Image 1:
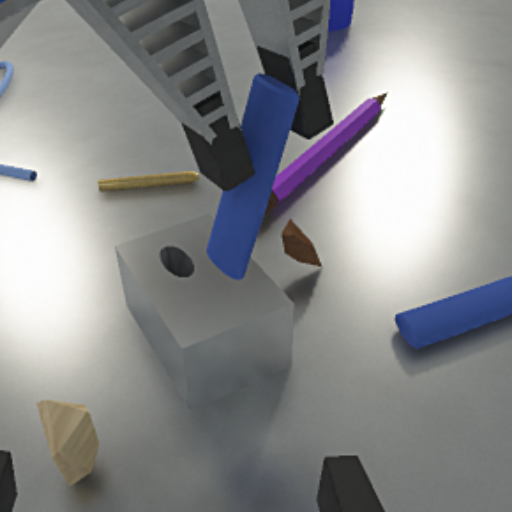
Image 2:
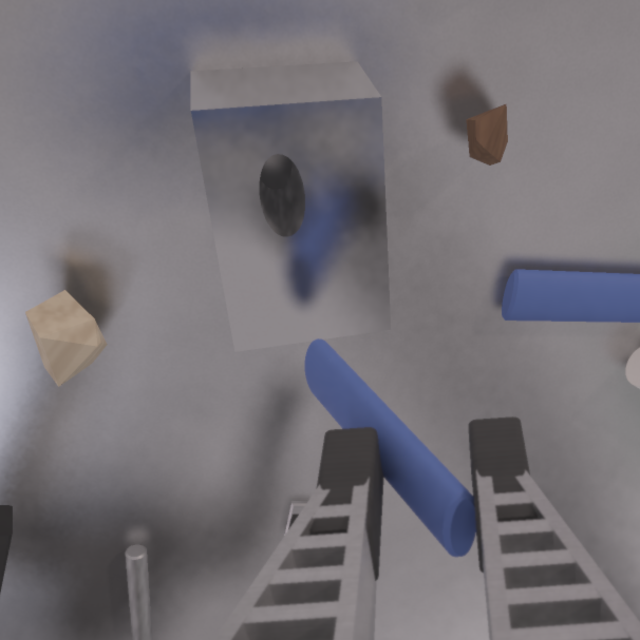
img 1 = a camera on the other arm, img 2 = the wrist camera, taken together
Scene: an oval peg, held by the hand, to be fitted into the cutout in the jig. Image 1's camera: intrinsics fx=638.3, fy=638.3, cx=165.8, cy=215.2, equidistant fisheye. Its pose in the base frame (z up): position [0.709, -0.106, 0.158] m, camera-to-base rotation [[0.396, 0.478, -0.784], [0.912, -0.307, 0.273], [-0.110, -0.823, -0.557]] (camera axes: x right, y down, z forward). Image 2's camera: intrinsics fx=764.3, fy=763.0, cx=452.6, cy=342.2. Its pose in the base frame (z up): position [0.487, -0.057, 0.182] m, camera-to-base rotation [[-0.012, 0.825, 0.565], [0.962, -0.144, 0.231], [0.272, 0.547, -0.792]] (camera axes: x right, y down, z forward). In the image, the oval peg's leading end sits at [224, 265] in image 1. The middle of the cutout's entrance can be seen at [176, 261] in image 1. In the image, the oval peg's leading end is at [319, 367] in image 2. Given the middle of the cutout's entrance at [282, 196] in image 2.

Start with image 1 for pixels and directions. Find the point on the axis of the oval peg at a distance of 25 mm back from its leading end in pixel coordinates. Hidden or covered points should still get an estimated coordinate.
[248, 185]

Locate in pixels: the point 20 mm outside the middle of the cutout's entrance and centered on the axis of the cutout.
[170, 211]

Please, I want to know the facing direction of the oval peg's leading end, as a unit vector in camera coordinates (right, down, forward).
[-0.21, 0.87, 0.46]

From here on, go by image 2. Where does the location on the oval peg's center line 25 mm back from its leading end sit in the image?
[378, 434]

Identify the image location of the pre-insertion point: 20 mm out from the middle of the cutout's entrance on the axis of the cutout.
[292, 238]

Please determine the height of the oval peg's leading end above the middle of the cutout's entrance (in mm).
19

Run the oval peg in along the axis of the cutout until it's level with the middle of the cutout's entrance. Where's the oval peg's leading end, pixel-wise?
[308, 321]

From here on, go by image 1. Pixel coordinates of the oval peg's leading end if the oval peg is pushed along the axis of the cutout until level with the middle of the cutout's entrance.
[227, 315]

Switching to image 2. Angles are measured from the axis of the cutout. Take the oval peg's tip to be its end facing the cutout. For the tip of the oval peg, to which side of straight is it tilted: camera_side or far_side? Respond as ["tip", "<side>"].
["tip", "camera_side"]

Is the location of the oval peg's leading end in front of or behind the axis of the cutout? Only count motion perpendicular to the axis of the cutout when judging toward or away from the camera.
behind

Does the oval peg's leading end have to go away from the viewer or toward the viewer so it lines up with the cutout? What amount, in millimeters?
32 mm toward

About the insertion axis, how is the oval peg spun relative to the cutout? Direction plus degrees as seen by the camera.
CCW 4°

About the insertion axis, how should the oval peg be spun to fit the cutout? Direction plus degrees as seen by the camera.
CW 4°

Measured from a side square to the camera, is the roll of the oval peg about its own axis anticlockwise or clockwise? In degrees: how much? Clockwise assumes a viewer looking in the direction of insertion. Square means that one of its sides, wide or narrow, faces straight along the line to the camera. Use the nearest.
24° clockwise

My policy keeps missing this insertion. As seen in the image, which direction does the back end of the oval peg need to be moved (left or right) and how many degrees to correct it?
Left, 19 degrees

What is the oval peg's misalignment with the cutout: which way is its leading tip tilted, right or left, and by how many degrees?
Left, 19 degrees

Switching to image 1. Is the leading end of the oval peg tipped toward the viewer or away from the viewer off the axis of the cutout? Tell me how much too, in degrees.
6° toward

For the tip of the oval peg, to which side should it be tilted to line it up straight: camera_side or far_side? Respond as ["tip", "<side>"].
["tip", "far_side"]

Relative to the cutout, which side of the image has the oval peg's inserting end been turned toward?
Left

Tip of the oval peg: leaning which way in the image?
Left
